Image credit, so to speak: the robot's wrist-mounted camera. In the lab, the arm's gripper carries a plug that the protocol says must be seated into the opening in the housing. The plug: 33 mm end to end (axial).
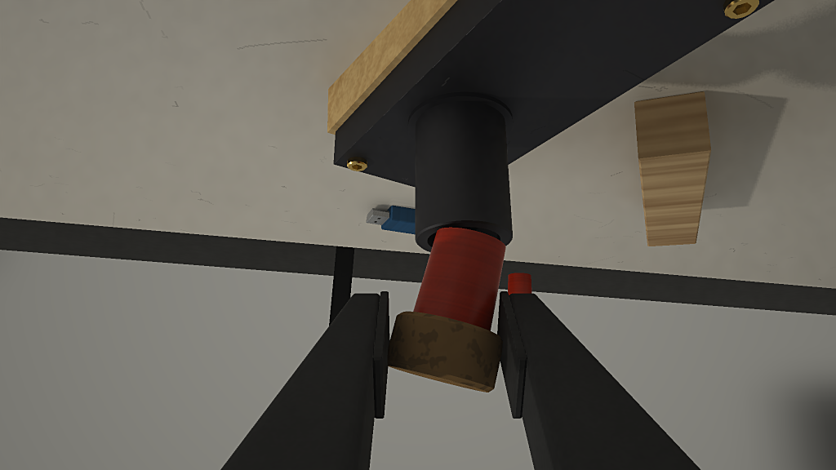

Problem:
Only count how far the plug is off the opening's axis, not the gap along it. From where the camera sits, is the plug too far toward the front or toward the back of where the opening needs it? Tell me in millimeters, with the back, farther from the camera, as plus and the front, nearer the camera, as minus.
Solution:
-6.4 mm
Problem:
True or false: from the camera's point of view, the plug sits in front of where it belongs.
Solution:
True
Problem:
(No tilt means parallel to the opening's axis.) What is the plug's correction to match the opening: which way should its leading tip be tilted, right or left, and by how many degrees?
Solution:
Left, 15 degrees
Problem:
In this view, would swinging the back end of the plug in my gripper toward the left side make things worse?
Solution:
Yes
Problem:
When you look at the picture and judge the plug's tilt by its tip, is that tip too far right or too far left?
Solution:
The tip is too far right.
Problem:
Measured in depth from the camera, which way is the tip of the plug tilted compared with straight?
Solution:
Toward the camera
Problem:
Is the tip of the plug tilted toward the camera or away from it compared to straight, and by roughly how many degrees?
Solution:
Toward the camera, 4°
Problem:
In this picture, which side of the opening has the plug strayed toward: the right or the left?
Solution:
It has strayed toward the right.
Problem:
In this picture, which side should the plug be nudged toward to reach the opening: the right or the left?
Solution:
It should be nudged toward the left.
